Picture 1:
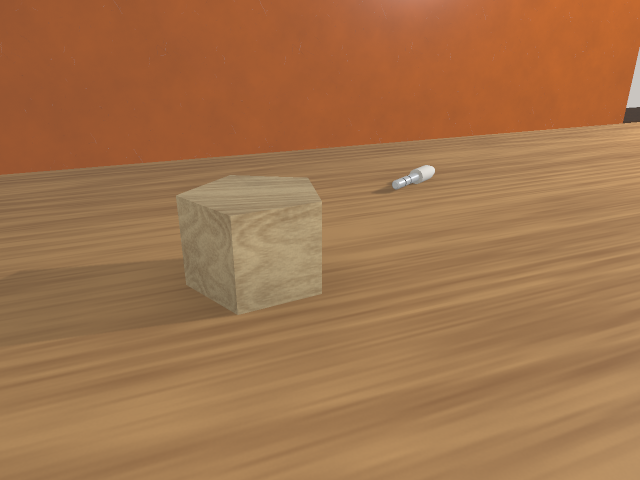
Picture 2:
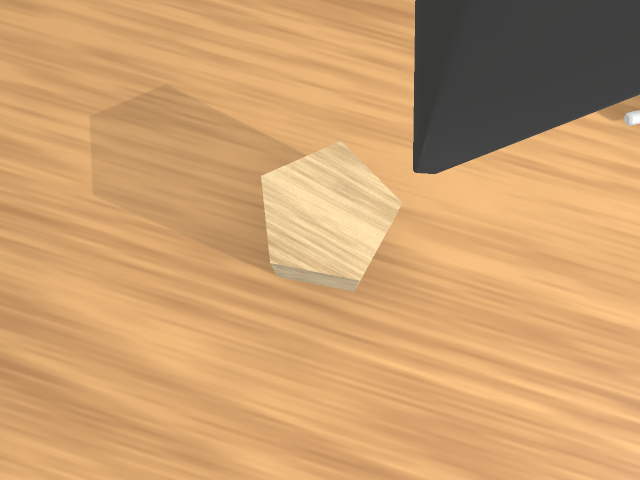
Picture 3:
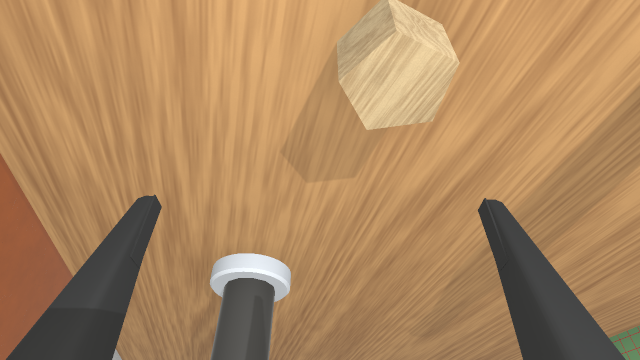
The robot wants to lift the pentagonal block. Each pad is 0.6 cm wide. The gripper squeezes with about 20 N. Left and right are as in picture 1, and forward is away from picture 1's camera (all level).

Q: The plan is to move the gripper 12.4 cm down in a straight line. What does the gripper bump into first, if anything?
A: The pentagonal block
